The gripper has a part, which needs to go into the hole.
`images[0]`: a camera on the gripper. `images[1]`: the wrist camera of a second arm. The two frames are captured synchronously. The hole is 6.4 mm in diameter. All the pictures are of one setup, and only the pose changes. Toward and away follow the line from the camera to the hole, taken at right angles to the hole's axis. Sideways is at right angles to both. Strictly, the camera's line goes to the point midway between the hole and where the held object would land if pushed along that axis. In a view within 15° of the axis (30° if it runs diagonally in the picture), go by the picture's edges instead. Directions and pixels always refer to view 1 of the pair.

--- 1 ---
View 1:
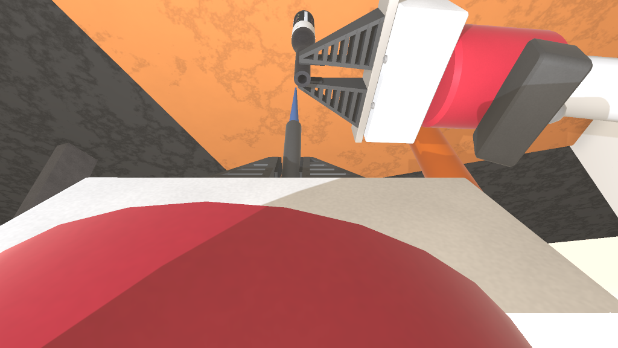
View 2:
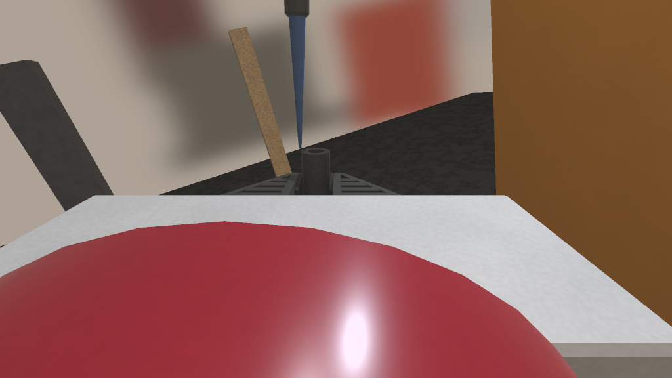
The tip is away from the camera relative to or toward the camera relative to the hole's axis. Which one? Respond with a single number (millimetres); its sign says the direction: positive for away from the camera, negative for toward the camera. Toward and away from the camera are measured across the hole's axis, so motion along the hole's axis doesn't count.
7
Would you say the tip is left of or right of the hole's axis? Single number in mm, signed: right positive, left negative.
-4
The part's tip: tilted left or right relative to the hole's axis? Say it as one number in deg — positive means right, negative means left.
0
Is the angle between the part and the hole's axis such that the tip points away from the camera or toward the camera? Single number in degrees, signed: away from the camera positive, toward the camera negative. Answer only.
1
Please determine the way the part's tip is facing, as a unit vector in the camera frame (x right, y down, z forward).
[-0.01, -0.68, 0.73]

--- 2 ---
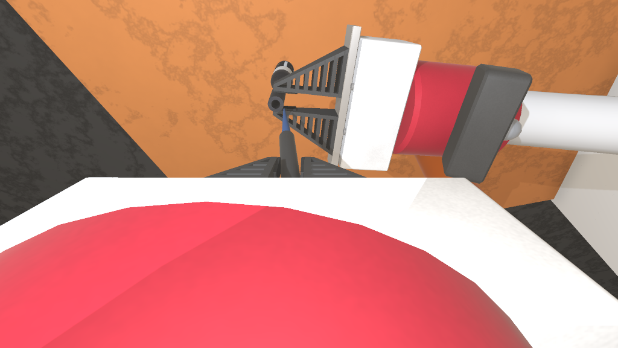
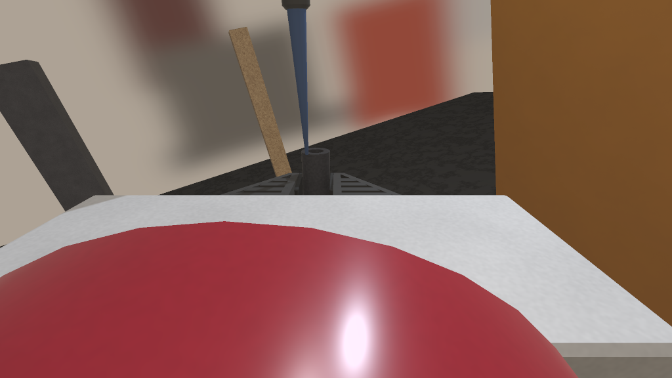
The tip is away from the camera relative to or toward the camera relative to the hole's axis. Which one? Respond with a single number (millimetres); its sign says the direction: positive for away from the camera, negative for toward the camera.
2
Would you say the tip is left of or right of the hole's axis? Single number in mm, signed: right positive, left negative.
7
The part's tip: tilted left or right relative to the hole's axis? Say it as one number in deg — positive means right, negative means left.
-5
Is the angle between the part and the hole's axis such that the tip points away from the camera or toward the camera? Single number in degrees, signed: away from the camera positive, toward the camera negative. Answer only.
-1
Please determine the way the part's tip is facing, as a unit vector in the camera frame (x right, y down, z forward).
[-0.11, -0.53, 0.84]

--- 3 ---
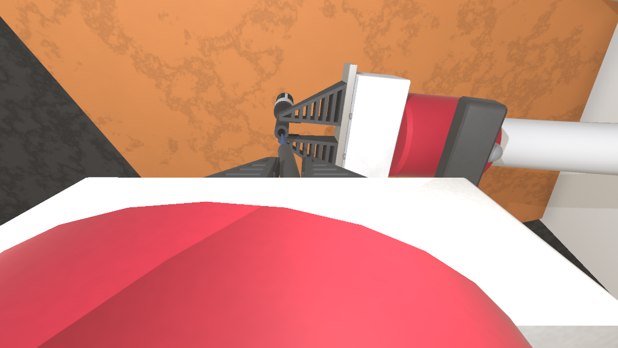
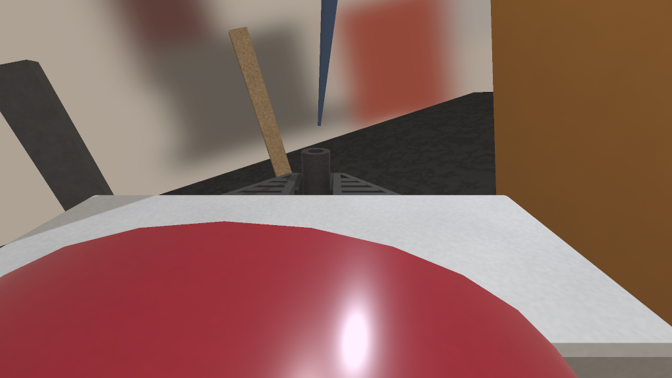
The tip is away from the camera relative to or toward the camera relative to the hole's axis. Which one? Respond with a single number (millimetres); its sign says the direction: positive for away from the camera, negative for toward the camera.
-2
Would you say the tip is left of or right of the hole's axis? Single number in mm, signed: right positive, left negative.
1
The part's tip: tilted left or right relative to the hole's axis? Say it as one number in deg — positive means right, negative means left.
-3
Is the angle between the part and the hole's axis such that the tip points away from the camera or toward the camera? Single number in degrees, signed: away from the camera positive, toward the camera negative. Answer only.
6
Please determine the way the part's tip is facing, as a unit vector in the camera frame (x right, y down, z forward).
[-0.13, -0.33, 0.93]

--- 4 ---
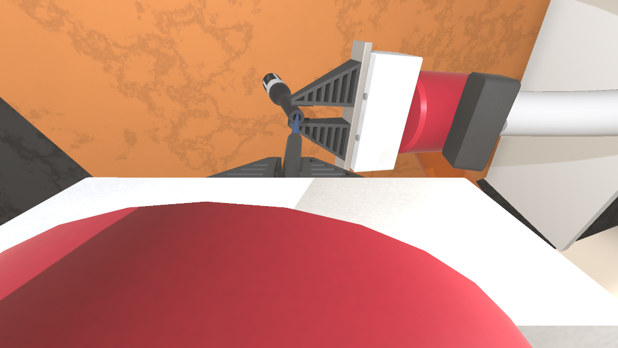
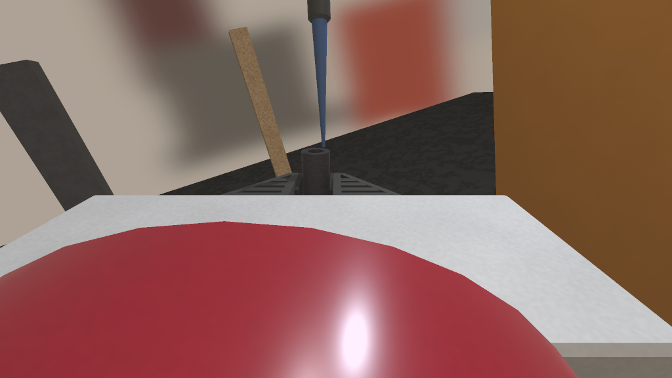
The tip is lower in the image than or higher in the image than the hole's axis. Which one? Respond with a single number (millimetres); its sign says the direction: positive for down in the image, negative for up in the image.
-3
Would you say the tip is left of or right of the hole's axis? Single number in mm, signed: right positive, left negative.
0
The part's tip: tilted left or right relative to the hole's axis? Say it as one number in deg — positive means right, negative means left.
15
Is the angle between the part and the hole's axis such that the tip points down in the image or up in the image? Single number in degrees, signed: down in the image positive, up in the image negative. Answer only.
0
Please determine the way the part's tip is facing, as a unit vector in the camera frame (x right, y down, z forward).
[0.00, -0.50, 0.87]

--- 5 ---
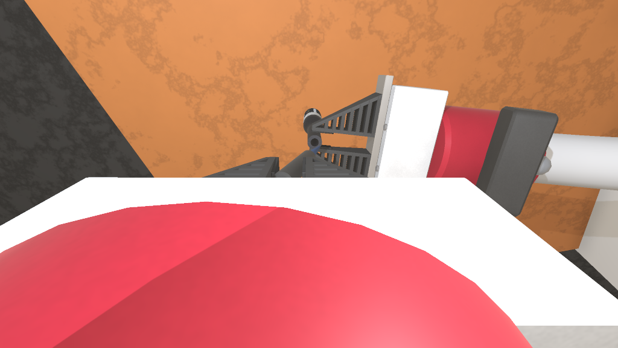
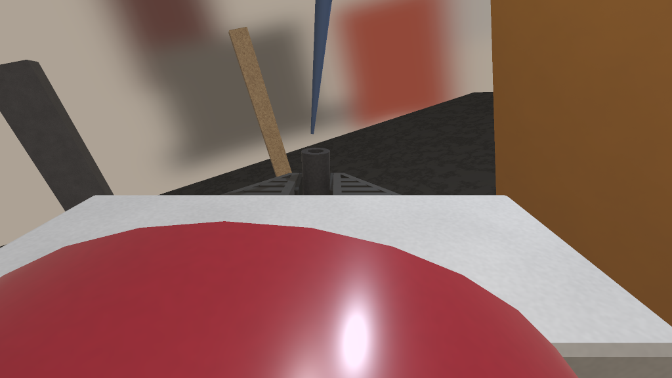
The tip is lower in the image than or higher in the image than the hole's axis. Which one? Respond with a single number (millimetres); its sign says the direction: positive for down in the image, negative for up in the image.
1
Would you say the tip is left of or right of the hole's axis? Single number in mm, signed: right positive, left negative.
4
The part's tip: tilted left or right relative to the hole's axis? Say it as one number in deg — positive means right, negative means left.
10
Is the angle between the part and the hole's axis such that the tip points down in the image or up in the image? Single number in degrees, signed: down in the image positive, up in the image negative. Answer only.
7
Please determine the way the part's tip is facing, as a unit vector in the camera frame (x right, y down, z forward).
[0.18, -0.23, 0.96]

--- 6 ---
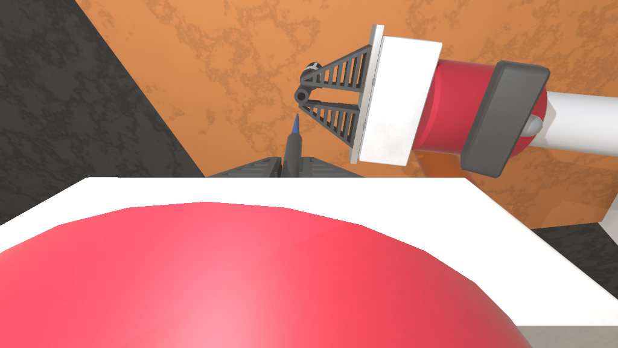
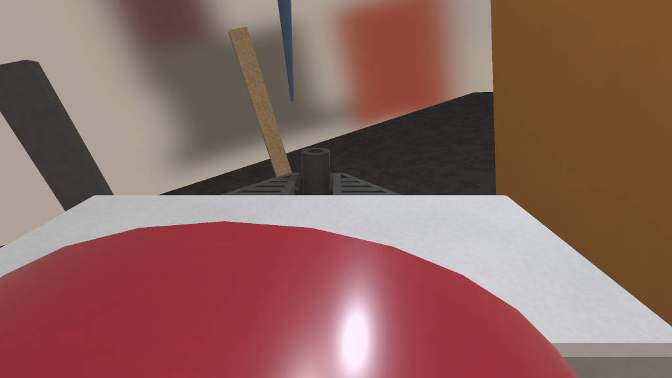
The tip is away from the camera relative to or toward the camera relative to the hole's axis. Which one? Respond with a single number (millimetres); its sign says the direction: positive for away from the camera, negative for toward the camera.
8
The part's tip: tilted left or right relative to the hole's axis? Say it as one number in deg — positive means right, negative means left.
-6
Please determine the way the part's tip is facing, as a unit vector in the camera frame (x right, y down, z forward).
[0.00, -0.50, 0.87]
